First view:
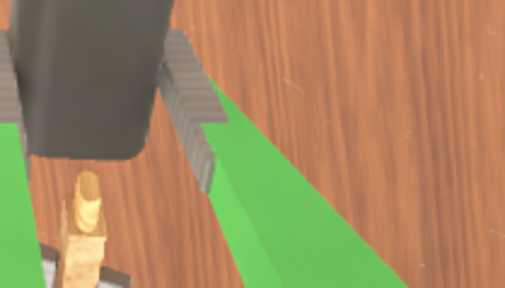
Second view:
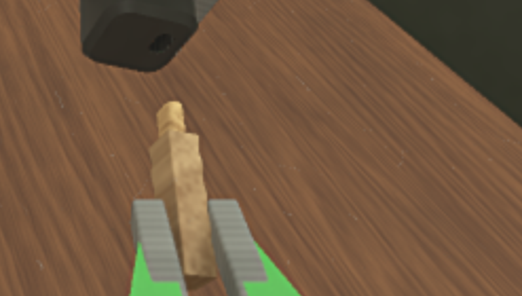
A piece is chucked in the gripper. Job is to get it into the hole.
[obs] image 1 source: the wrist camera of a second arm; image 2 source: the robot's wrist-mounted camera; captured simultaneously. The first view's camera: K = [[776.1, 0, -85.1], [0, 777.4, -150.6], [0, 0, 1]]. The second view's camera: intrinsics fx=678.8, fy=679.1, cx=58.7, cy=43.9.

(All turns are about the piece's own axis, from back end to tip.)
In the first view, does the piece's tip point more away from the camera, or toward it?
Toward
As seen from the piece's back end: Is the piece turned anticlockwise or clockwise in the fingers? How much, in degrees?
Clockwise, 19.0°
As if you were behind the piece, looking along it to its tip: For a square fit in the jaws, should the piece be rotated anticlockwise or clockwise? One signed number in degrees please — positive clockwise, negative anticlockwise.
-19.0
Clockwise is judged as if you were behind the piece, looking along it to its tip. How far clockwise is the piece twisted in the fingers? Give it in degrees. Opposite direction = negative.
+19.0
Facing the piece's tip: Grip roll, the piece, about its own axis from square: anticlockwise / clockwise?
Anticlockwise
